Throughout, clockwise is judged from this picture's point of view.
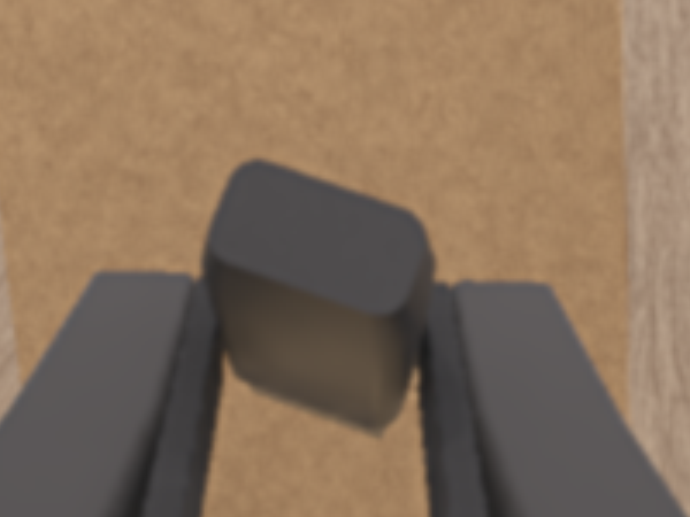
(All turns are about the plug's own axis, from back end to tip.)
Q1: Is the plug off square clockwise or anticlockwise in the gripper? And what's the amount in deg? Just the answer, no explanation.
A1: clockwise, 18.6 degrees
